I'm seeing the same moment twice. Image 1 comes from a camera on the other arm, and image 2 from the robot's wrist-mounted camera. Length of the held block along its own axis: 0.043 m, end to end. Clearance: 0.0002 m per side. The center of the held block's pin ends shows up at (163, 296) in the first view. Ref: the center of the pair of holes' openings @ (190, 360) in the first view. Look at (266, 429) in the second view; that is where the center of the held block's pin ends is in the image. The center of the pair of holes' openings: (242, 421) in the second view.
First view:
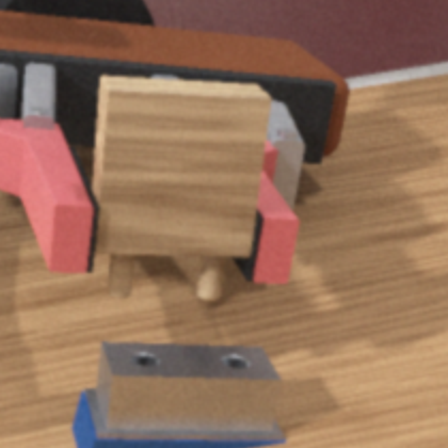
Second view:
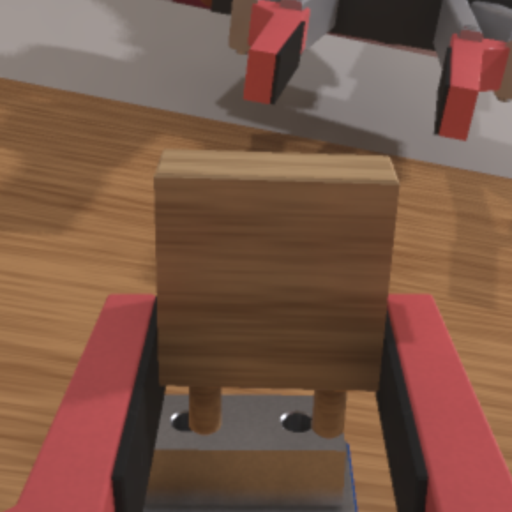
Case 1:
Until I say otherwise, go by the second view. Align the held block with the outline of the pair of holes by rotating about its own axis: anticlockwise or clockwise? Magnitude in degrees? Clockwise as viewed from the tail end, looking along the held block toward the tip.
0°
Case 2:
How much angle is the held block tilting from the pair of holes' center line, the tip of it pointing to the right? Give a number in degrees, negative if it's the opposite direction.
-1
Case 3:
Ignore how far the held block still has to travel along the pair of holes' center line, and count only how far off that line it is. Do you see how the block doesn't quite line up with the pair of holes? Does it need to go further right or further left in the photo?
It needs to go further left.
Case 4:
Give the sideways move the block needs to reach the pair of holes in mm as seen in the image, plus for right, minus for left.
-4 mm
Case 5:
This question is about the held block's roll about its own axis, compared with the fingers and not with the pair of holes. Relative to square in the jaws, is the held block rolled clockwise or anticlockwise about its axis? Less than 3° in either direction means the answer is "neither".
neither
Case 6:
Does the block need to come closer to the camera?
No.
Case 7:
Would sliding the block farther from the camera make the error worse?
No
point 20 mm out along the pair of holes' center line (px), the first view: (204, 266)
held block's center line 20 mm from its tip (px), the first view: (173, 202)
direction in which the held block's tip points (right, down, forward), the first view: [-0.10, 0.89, 0.45]
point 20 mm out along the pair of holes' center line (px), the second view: (242, 319)
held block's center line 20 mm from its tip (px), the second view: (270, 315)
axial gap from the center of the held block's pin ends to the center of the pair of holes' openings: 8 mm
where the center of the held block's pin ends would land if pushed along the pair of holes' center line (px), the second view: (266, 471)
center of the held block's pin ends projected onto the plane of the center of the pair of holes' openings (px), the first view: (159, 332)
